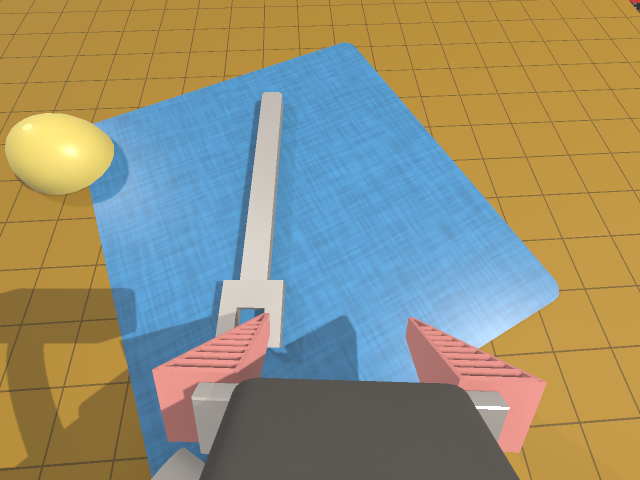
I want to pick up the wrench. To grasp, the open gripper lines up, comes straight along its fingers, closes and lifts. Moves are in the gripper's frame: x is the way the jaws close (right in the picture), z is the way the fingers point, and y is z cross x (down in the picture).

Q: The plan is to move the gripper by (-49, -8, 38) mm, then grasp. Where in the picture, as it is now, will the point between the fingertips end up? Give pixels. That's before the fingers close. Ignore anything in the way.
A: (255, 273)

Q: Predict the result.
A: It's held firmly, and lifts cleanly.
